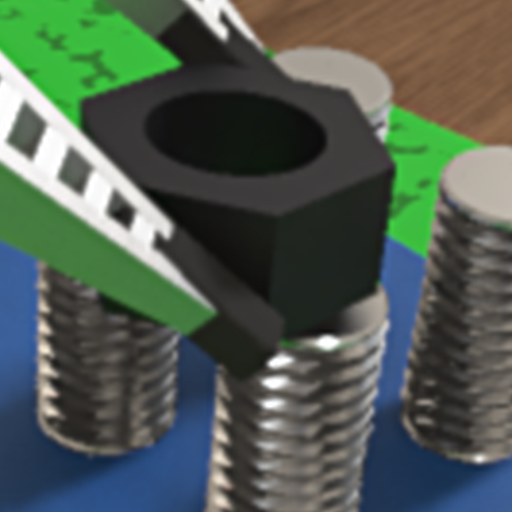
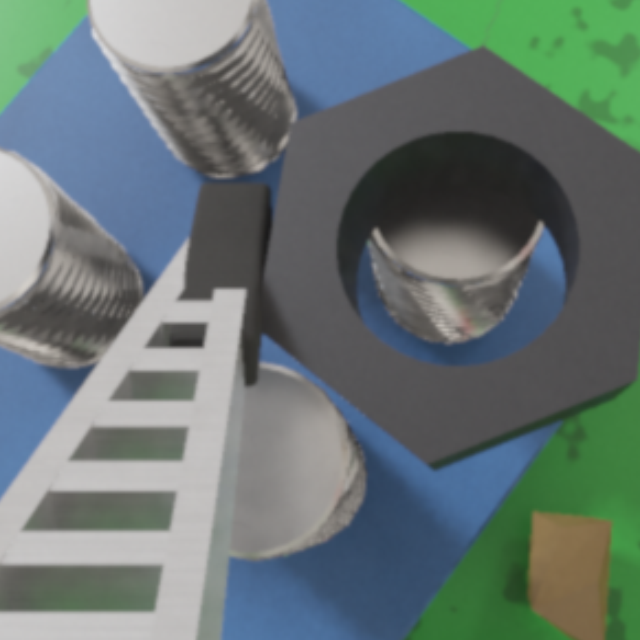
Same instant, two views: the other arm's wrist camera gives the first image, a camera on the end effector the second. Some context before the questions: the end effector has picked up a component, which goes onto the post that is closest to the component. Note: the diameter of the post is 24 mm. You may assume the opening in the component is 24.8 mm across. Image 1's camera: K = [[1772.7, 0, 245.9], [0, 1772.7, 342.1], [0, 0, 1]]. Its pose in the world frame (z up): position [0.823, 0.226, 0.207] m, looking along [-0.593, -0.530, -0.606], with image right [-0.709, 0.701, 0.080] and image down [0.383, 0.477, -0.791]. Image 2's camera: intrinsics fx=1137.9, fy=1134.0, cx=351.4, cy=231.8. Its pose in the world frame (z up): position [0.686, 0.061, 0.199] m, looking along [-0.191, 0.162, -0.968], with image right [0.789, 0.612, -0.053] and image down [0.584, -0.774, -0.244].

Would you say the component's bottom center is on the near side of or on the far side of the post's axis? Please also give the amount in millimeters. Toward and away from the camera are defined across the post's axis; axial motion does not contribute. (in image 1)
0.7 mm to the far side
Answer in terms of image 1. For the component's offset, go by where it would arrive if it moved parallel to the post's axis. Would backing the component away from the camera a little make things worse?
Yes
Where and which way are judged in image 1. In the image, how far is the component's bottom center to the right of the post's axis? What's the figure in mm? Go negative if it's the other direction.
-12.2
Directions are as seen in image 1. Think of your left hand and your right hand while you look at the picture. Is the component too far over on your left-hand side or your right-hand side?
It's too far over on the left-hand side.
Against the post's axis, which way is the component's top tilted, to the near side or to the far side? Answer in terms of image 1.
far side
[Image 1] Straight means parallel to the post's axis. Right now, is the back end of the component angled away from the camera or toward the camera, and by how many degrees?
Away from the camera, 3 degrees
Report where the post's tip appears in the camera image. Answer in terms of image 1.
(308, 292)
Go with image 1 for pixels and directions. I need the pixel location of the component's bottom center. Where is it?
(224, 261)
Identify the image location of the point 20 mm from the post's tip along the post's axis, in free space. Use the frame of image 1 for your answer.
(323, 172)
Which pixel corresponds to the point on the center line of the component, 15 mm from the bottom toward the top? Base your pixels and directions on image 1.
(232, 167)
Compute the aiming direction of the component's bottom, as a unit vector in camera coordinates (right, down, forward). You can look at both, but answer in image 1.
[-0.08, 0.82, 0.56]
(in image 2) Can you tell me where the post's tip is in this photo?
(456, 194)
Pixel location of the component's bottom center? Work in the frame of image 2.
(459, 284)
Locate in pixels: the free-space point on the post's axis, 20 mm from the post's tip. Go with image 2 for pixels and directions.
(462, 142)
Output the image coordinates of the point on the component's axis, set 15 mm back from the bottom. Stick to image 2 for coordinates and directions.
(457, 257)
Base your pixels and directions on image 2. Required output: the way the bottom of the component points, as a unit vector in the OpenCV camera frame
[0.11, 0.24, 0.96]
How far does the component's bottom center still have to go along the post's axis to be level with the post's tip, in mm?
3.3 mm
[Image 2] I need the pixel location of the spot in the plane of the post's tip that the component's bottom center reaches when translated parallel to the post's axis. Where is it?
(458, 289)
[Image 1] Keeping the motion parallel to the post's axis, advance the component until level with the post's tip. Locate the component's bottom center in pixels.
(222, 280)
